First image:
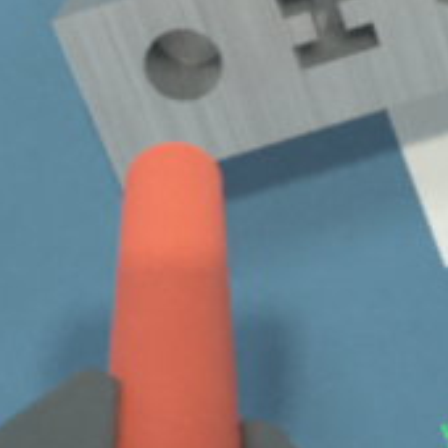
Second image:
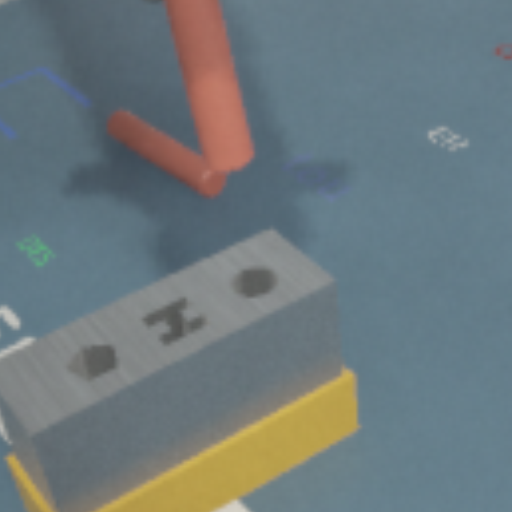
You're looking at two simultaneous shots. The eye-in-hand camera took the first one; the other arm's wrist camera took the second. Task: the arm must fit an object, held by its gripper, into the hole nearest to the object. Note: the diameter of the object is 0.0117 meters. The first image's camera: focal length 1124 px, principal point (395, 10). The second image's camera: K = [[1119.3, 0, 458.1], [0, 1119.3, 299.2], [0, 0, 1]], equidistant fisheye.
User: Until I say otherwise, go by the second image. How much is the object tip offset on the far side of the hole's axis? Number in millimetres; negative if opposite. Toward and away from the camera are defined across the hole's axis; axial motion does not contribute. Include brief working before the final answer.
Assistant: The second image: tip at (230, 161), hole at (254, 282)
The first image: tip at (173, 180), hole at (183, 65)
Let g be the gap along the axis, d the offset away from the second image's camera, and s the offset to the right in the second image
s ≈ -2.1 mm
In the second image it looks 28.6 mm out along the axis: 0.79 g + 0.61 d = 28.6
In the first image it looks 14.1 mm out along the axis: 0.36 g + 0.93 d + 0.09 s = 14.1
Solving: g = 34.7 mm, d = 1.9 mm
Answer: 1.9
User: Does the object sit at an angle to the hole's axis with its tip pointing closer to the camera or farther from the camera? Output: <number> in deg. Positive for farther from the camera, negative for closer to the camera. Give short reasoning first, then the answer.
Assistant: Tip at (230, 161)
30 mm back along its center line: (202, 45)
If it were straight, that would be at (216, 46)
The difference has a component of 2.8 px farther from the camera
At about 1.94 px/mm, that's 2.8 / 1.94 = 1.4 mm
Its rear end leans asin(1.4 / 30) = 3° that way, so its tip points closer to the camera
Answer: -3
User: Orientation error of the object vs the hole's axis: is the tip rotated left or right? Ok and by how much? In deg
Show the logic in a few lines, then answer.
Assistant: Tip at (230, 161)
30 mm back along its center line: (202, 45)
If it were straight, that would be at (216, 46)
The difference has a component of 14.0 px left
At about 4.54 px/mm, that's 14.0 / 4.54 = 3.1 mm
Its rear end leans asin(3.1 / 30) = 6° that way, so its tip points right
Answer: Right, 6 degrees
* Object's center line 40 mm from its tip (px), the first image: (171, 399)
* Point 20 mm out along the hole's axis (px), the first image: (169, 117)
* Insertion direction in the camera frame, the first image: [-0.09, -0.30, 0.95]
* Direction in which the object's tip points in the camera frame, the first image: [-0.18, -0.36, 0.91]
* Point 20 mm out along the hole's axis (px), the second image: (246, 216)
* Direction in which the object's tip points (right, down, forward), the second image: [0.10, 0.79, 0.61]
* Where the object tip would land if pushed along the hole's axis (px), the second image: (245, 278)
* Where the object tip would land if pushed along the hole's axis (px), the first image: (195, 79)
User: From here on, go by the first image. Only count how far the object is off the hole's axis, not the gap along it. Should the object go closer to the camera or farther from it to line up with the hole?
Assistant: Closer
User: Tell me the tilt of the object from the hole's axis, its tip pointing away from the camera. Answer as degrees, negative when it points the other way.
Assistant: -2
